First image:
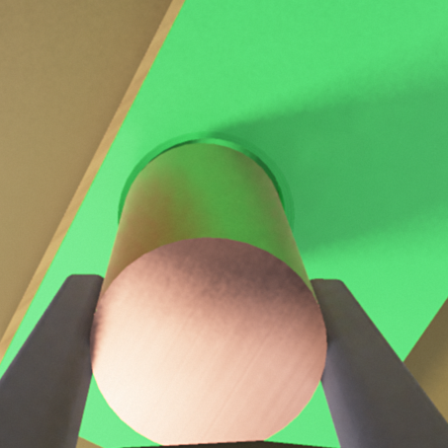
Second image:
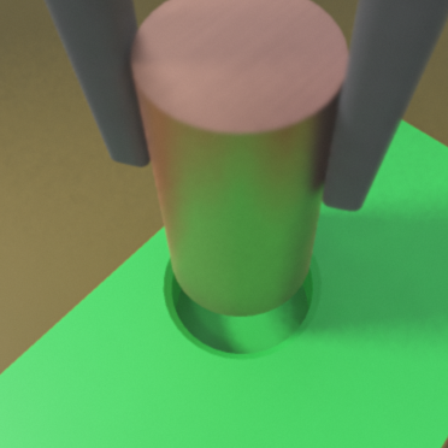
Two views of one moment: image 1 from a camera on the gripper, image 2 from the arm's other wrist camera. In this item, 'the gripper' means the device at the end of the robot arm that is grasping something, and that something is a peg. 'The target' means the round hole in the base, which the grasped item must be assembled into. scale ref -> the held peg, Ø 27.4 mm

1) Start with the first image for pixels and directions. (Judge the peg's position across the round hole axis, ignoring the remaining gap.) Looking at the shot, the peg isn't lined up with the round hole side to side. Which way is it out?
Left
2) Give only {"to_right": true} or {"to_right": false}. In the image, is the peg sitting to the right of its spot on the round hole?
{"to_right": false}
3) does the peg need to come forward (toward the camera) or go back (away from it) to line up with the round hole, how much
back, 2.2 mm
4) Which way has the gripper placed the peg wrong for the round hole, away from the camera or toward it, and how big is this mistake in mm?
Toward the camera, 2.2 mm.
